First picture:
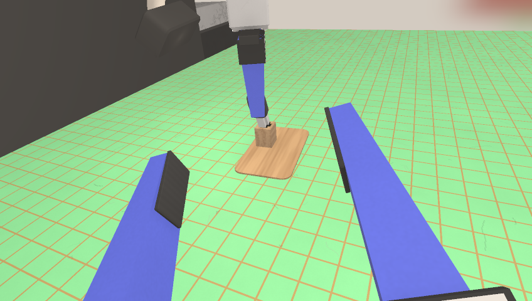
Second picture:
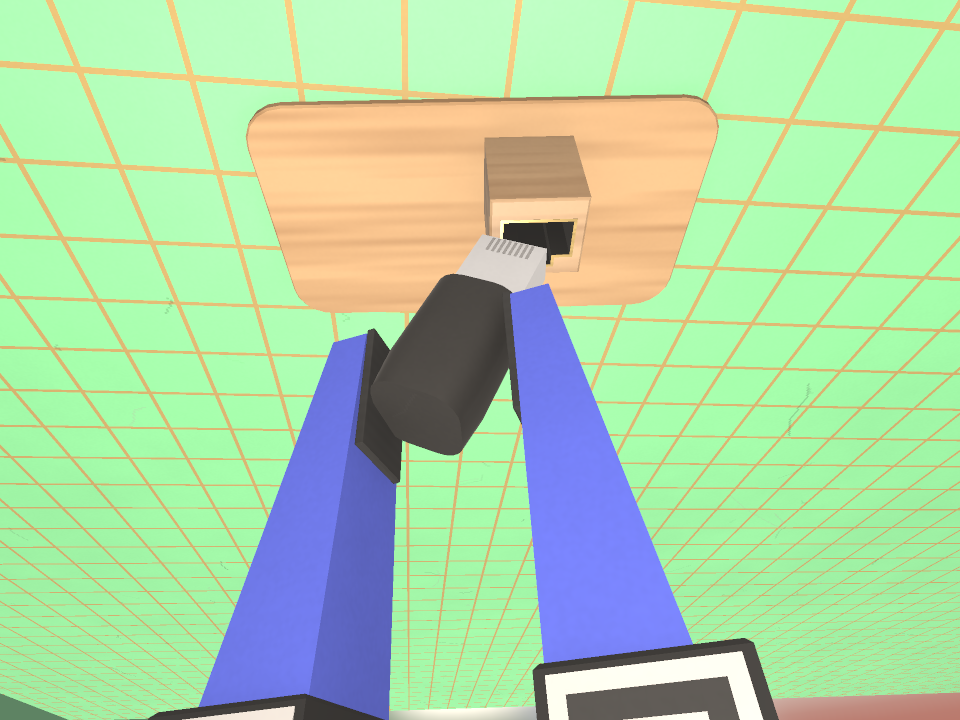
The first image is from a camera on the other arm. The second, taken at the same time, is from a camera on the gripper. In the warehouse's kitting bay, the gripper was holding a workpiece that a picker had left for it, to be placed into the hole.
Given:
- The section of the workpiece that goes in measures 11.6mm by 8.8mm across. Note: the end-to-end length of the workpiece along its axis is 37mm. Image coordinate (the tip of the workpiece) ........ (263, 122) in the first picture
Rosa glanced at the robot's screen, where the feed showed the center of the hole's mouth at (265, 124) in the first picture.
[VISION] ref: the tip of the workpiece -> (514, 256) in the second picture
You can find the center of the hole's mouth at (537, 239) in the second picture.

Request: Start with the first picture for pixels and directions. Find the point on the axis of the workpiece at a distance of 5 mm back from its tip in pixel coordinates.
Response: (262, 119)
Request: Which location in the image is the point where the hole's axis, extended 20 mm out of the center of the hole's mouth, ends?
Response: (263, 105)
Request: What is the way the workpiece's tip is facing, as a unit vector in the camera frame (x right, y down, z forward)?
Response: [0.20, 0.54, 0.82]
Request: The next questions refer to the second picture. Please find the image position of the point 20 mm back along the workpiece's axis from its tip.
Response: (468, 333)
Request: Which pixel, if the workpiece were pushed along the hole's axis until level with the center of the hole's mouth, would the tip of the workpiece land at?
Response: (512, 241)
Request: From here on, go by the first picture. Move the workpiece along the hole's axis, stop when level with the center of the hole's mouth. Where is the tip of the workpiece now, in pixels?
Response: (264, 126)
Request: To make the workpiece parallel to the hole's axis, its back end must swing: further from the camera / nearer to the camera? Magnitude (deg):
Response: 24 deg further
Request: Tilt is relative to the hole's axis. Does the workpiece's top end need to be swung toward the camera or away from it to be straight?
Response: The top end needs to be swung away from the camera.
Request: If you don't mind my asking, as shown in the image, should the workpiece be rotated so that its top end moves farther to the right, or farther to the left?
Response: Its top end should move 9° farther to the right.
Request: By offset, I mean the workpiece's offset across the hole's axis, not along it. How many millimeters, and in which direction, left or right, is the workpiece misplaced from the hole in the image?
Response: 1.3 mm, left
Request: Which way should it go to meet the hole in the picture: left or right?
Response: Right
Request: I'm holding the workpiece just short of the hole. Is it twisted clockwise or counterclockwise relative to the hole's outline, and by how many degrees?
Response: Counterclockwise, 2 degrees.
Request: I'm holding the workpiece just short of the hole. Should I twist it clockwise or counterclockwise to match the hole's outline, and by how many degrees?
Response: Clockwise, 2 degrees.
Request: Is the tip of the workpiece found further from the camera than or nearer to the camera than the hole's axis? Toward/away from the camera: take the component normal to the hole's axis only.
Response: Nearer
